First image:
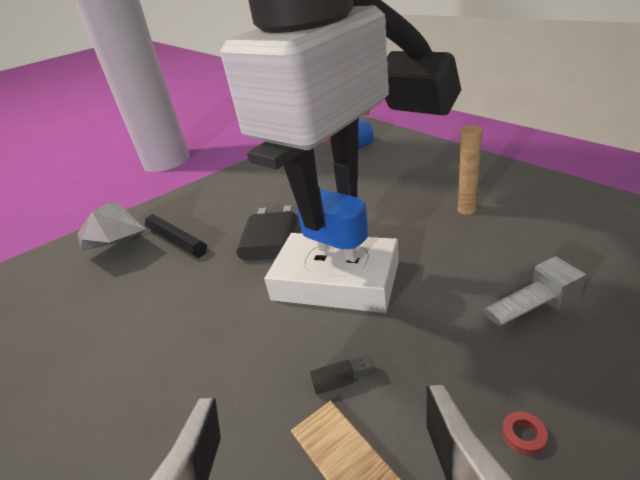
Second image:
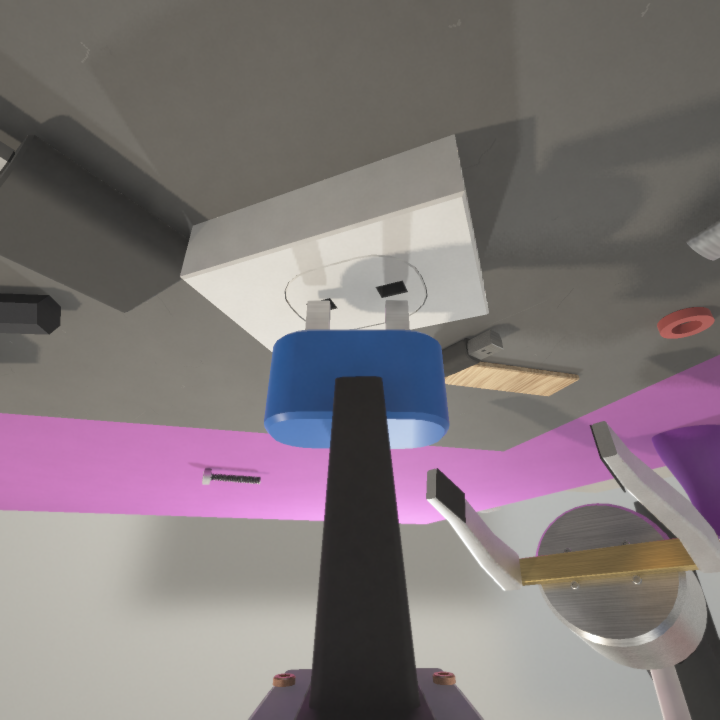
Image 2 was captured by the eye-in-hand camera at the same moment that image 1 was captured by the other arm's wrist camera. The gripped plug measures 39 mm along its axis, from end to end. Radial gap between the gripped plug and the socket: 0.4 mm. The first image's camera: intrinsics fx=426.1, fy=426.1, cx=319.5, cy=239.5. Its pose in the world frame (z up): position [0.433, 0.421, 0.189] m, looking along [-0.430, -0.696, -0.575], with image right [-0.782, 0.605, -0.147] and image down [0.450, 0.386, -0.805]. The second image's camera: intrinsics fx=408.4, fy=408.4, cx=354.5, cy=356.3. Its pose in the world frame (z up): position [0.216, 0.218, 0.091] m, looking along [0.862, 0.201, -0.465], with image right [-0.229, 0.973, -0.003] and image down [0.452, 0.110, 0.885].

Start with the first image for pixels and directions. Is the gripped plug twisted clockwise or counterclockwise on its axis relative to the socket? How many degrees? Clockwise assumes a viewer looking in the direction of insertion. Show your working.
Across its leading end, its midline runs from (320, 248) to (355, 261)
Matched to the socket, that would run from (316, 253) to (359, 256)
So it's rolled about 21° clockwise
Final answer: 21 degrees clockwise
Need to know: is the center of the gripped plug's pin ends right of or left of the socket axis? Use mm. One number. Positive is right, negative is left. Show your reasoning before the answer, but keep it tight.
Leading end at (337, 254), socket at (336, 258)
Gap along the axis ≈ 2.8 mm
Pushed straight in, it lands at (338, 258)
Its miss has a component of 1.9 px right
Scale that way ≈ 1.55 px/mm
Offset = 1.9 / 1.55 = 1.2 mm
Final answer: +1.2
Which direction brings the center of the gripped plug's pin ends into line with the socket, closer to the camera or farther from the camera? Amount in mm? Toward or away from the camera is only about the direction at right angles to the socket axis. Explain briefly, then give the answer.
The first image: leading end at (337, 254), socket at (336, 258)
The second image: leading end at (357, 303), socket at (355, 298)
Let g be the gap along the axis, d the offset away from the first image's camera, and s the offset to the right in the first image
s ≈ 1.2 mm
In the first image it looks 2.6 mm out along the axis: 0.79 g + 0.62 d = 2.6
In the second image it looks 1.6 mm out along the axis: 0.81 g - 0.43 d - 0.4 s = 1.6
Solving: g = 2.9 mm, d = 0.5 mm
Final answer: 0.5 mm closer
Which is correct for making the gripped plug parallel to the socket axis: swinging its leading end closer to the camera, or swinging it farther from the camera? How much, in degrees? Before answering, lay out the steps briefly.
If it were straight, the gripped plug would be seen about 53° from end-on
It's seen about 54° from end-on
Its rear end leans 54 - 53 = 1° farther from the camera, so its leading end points closer to the camera
Final answer: 1 degree farther
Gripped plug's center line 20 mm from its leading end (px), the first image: (333, 228)
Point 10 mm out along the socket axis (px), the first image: (334, 246)
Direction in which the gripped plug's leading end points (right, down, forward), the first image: [0.14, 0.82, 0.56]
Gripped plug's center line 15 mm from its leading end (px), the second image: (357, 349)
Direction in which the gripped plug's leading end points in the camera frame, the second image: [0.01, -0.88, 0.48]
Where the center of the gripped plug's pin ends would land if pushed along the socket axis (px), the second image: (357, 295)
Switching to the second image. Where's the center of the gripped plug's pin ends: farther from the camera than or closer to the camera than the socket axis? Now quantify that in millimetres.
1.2 mm closer
